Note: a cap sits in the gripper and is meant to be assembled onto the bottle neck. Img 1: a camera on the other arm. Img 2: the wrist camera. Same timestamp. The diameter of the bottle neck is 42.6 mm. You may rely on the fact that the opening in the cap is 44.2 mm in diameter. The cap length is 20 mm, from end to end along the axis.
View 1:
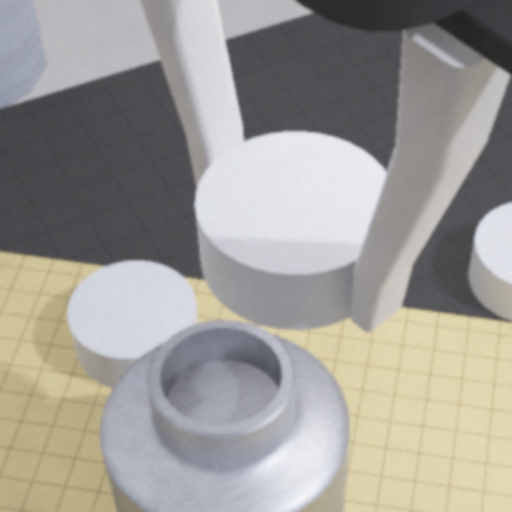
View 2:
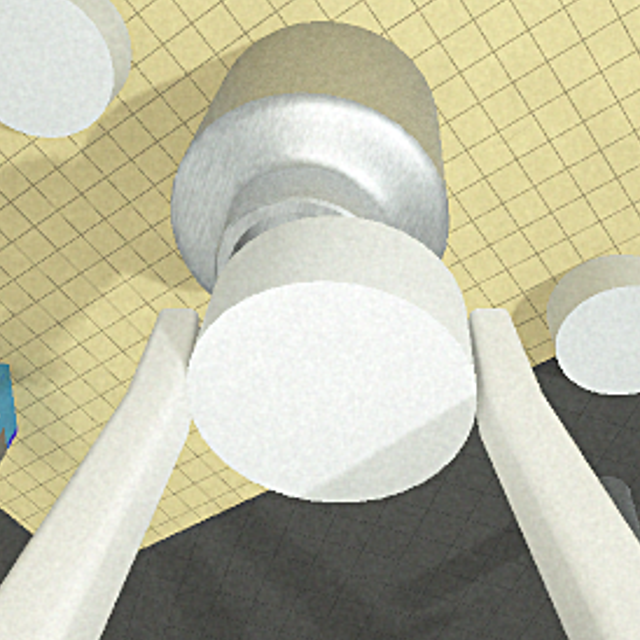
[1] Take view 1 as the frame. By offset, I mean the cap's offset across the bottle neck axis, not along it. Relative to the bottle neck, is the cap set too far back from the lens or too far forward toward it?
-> Too far back from the lens, 3 mm.

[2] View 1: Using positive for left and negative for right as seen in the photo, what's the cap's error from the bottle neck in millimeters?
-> -21 mm
